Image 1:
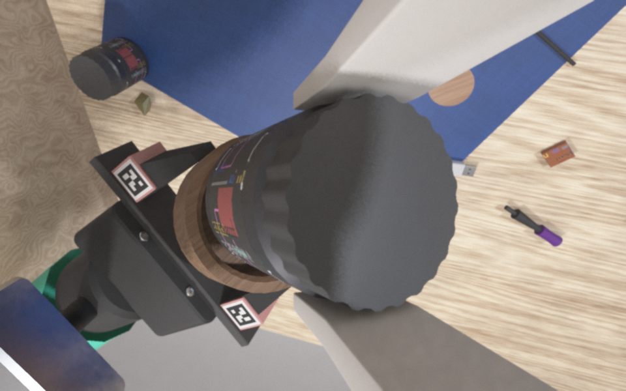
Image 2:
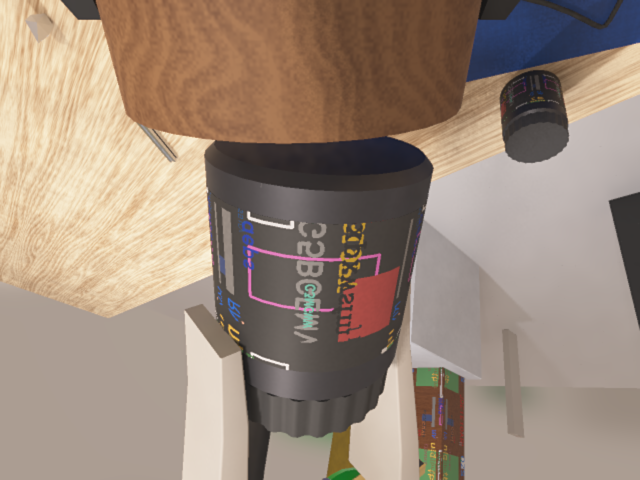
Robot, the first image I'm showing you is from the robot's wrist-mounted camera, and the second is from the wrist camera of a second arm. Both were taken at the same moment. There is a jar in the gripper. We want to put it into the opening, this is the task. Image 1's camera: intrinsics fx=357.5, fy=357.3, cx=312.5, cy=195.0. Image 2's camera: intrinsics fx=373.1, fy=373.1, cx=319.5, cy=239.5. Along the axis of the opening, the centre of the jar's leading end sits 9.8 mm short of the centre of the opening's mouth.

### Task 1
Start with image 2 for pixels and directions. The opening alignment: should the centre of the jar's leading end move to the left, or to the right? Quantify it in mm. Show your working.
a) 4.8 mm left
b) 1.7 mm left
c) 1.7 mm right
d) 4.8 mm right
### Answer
Leading end at (320, 144), opening at (296, 95)
Gap along the axis ≈ 9.8 mm
Pushed straight in, it lands at (320, 95)
Its miss has a component of 24.2 px to the right
Scale that way ≈ 5.07 px/mm
Offset = 24.2 / 5.07 = 4.8 mm
Final answer: a

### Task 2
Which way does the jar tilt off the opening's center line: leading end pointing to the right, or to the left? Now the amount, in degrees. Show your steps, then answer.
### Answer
Leading end at (320, 144)
50 mm back along its center line: (308, 330)
If it were straight, that would be at (320, 319)
The difference has a component of 12.2 px to the left
At about 3.62 px/mm, that's 12.2 / 3.62 = 3.4 mm
Its back end leans asin(3.4 / 50) = 4° that way, so its leading end points to the right
Final answer: right, 4°

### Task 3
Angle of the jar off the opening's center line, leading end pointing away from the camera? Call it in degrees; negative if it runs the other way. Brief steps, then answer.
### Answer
Leading end at (320, 144)
50 mm back along its center line: (308, 330)
If it were straight, that would be at (320, 319)
The difference has a component of 11.0 px nearer to the camera
At about 2.6 px/mm, that's 11.0 / 2.6 = 4.2 mm
Its back end leans asin(4.2 / 50) = 5° that way, so its leading end points further from the camera
Final answer: 5

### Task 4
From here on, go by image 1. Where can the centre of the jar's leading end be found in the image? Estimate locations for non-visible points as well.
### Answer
(270, 199)

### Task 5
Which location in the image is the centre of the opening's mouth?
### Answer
(267, 211)

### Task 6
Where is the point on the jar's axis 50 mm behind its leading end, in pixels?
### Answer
(348, 201)

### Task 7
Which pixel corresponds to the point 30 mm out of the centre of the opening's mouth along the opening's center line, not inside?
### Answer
(304, 205)

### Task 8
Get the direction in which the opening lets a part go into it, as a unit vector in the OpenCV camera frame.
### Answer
[-0.50, 0.10, 0.86]

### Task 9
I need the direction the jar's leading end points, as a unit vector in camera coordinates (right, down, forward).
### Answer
[-0.48, 0.00, 0.88]

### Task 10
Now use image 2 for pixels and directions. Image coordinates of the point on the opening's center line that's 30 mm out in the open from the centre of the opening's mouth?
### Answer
(300, 227)

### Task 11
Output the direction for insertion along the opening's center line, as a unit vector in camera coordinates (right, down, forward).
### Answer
[0.00, -0.85, -0.53]

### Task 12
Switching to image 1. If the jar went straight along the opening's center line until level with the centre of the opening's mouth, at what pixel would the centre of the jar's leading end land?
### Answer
(260, 201)

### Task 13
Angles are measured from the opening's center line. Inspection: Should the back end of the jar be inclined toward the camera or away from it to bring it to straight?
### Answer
The back end should be inclined 3° away from the camera.

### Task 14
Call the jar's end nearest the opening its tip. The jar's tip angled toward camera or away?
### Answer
away
